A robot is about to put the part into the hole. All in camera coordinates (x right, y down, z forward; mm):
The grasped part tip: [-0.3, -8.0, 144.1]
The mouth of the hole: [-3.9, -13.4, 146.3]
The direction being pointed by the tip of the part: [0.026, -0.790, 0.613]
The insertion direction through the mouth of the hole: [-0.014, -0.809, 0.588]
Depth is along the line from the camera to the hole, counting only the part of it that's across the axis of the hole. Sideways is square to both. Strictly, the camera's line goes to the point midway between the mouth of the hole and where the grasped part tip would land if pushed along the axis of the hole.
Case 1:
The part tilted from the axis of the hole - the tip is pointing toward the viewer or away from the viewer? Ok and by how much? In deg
2° away
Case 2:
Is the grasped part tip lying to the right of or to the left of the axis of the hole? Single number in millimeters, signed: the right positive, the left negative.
3.5
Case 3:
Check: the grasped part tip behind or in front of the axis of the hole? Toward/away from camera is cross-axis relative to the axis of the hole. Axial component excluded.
Behind
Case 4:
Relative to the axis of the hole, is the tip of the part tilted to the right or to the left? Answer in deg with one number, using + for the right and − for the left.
2
